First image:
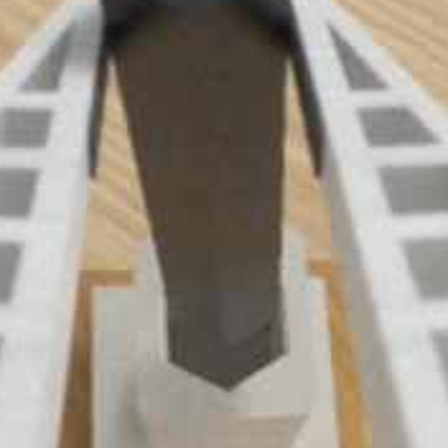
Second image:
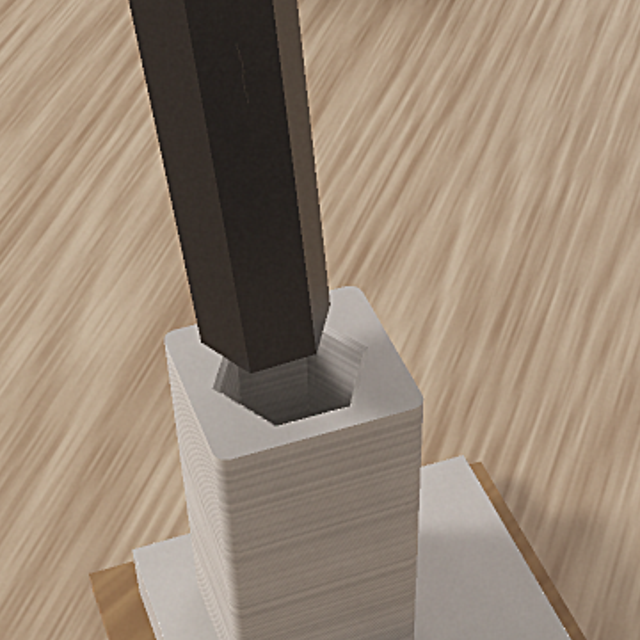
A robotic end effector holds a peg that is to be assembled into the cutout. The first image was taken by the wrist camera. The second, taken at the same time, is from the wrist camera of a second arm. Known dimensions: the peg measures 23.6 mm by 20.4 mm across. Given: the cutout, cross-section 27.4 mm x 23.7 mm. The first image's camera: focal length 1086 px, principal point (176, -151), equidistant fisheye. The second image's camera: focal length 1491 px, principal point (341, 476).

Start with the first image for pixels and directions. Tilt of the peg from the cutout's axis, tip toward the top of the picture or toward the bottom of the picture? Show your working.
Tip at (225, 290)
50 mm back along its center line: (214, 177)
If it were straight, that would be at (231, 200)
The difference has a component of 24.1 px toward the top of the picture
At about 6.09 px/mm, that's 24.1 / 6.09 = 4.0 mm
Its top leans asin(4.0 / 50) = 5° that way, so its tip points toward the bottom of the picture
So: down
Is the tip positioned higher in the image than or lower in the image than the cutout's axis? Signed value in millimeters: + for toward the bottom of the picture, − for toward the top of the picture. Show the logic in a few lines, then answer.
Tip at (225, 290), cutout at (223, 325)
Gap along the axis ≈ 11.9 mm
Pushed straight in, it lands at (223, 306)
Its miss has a component of 19.0 px toward the top of the picture
Scale that way ≈ 4.69 px/mm
Offset = 19.0 / 4.69 = 4.1 mm
So: -4.1
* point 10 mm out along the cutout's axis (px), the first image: (224, 313)
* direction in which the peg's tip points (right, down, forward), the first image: [0.07, 0.69, 0.72]
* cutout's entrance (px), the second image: (291, 368)
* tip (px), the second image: (266, 323)
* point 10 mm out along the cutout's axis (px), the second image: (289, 326)
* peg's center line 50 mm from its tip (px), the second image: (228, 87)
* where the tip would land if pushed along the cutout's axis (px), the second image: (269, 373)
